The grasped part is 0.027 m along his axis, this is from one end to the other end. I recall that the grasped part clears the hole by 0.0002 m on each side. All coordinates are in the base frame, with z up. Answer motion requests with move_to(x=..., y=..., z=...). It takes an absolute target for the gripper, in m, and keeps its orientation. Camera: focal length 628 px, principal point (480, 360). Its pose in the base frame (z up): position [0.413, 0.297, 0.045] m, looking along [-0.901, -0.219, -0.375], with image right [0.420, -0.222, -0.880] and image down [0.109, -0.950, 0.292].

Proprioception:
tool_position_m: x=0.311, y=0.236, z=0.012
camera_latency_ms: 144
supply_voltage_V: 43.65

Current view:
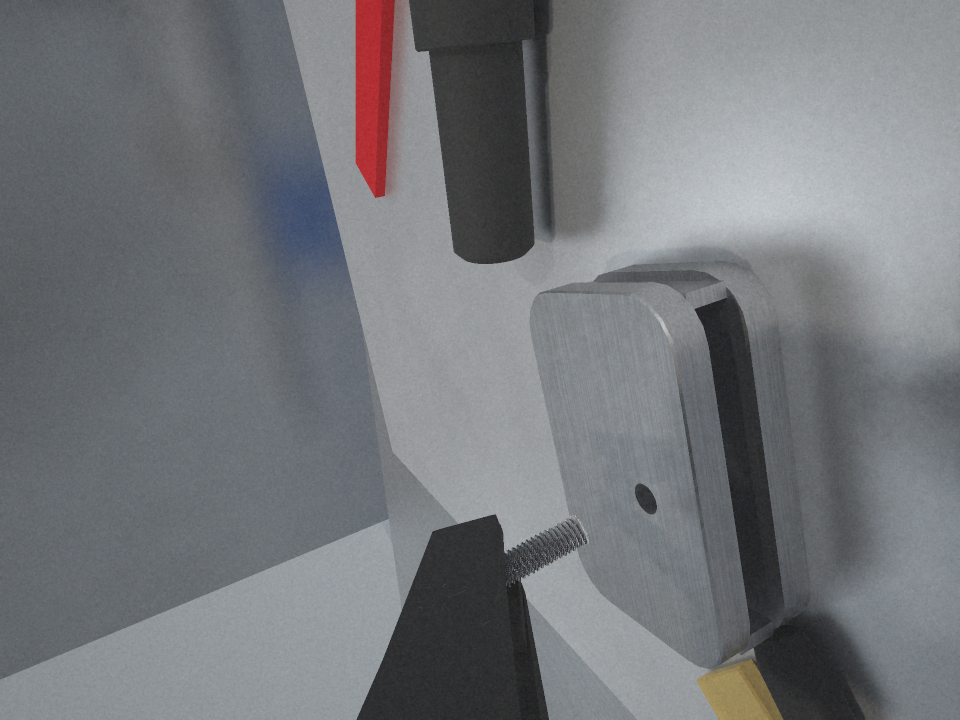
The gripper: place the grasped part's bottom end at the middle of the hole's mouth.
move_to(x=0.312, y=0.236, z=-0.003)
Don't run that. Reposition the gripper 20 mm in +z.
move_to(x=0.311, y=0.236, z=0.032)
